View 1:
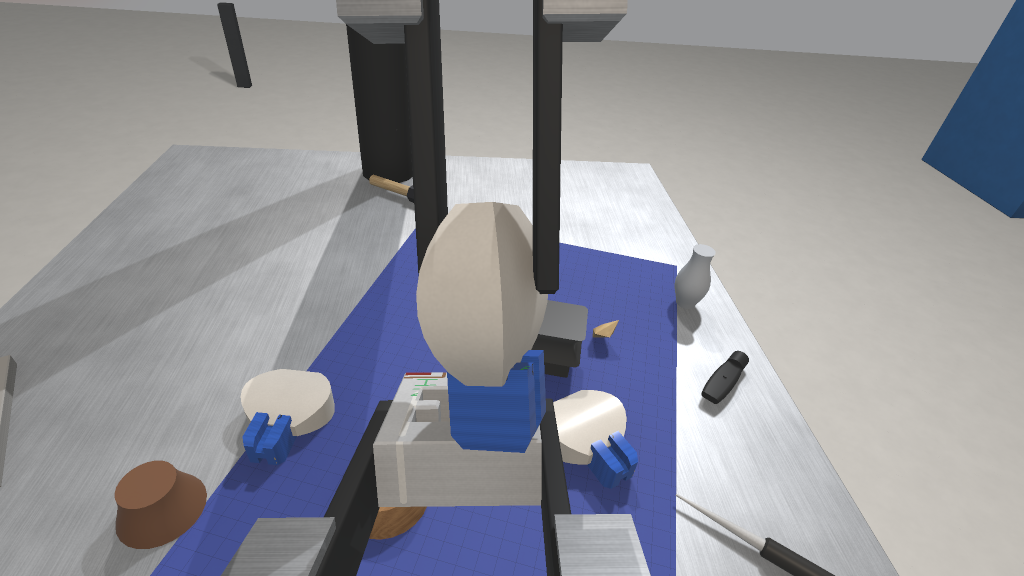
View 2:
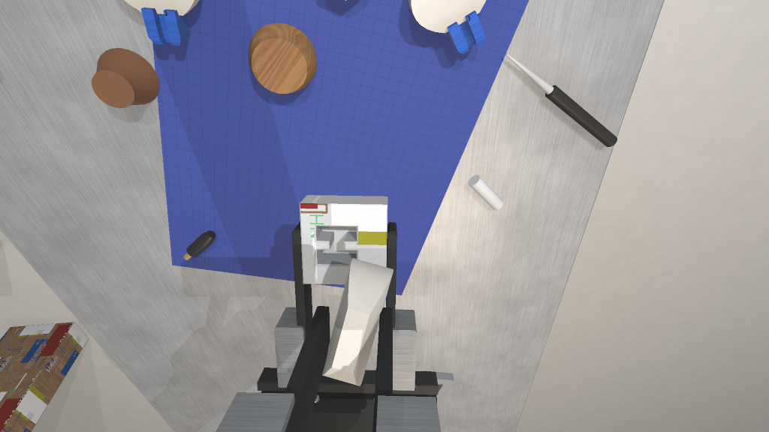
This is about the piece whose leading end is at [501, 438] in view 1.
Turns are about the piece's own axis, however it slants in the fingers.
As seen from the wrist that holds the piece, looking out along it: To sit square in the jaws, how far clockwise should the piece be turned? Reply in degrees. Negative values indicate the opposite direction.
-14
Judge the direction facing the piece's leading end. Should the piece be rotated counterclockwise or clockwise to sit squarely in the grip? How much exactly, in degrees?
14° clockwise
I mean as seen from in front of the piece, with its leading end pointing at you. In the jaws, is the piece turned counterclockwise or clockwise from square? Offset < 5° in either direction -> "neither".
Counterclockwise
